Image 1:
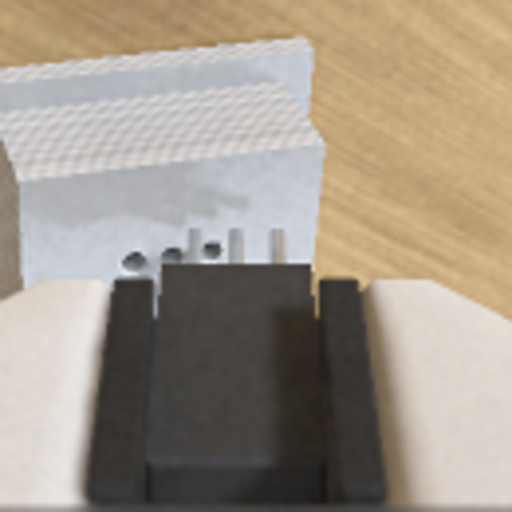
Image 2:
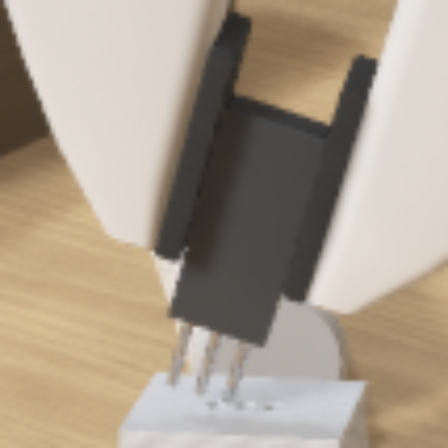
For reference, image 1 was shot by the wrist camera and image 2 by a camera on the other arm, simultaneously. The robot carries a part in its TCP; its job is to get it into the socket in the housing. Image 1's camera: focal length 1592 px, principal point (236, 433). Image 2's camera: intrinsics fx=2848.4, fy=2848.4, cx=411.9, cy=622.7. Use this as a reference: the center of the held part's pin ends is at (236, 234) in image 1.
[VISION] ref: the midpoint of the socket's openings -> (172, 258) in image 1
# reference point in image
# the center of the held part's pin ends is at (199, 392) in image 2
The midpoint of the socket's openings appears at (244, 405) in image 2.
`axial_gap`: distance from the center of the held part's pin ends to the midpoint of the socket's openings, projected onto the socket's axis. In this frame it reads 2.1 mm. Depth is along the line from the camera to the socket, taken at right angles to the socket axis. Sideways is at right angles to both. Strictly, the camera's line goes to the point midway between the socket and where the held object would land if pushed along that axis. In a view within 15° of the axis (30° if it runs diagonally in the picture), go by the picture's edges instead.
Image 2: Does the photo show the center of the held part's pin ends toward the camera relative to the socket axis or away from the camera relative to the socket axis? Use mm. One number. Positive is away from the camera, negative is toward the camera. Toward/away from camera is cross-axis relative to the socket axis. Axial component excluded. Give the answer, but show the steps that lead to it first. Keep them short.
Image 2: leading end at (199, 392), socket at (244, 405)
Image 1: leading end at (236, 234), socket at (172, 258)
Let g be the gap along the axis, d the offset away from image 2's camera, and s the offset to the right in image 2
s ≈ -3.9 mm
In image 2 it looks 1.3 mm out along the axis: 0.93 g + 0.36 d = 1.3
In image 1 it looks 0.4 mm out along the axis: 0.62 g + 0.77 d - 0.14 s = 0.4
Solving: g = 2.1 mm, d = -1.9 mm
Answer: -1.9
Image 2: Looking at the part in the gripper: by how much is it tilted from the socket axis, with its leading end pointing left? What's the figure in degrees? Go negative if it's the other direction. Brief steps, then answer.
Leading end at (199, 392)
20 mm back along its center line: (256, 193)
If it were straight, that would be at (189, 168)
The difference has a component of 66.0 px right
At about 12.03 px/mm, that's 66.0 / 12.03 = 5.5 mm
Its tail end leans asin(5.5 / 20) = 16° that way, so its leading end points left
Answer: +16
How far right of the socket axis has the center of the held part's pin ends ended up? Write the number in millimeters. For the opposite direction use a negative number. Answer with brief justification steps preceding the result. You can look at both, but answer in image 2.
Leading end at (199, 392), socket at (244, 405)
Gap along the axis ≈ 2.1 mm
Pushed straight in, it lands at (200, 414)
Its miss has a component of 44.7 px left
Scale that way ≈ 11.47 px/mm
Offset = 44.7 / 11.47 = 3.9 mm
Answer: -3.9
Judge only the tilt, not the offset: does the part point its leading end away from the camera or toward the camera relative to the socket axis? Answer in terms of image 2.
away
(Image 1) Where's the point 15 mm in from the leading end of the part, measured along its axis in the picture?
(236, 358)
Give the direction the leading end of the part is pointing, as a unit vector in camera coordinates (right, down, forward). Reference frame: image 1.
[0.00, -0.55, 0.84]
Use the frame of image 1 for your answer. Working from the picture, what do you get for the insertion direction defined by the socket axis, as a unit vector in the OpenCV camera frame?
[-0.31, -0.64, 0.71]
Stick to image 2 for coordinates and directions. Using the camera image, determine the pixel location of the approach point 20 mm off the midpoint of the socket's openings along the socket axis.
(236, 184)
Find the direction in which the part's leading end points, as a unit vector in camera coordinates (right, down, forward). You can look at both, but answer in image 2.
[-0.28, 0.78, 0.56]
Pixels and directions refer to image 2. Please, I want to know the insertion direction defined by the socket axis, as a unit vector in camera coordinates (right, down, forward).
[0.01, 0.90, 0.43]
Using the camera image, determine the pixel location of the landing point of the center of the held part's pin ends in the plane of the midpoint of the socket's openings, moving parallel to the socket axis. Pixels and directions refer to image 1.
(226, 216)
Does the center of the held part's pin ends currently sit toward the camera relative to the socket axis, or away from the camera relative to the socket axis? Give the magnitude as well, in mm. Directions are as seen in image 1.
toward, 1.0 mm
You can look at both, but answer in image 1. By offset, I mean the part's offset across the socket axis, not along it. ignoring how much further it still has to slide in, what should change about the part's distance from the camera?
make it farther
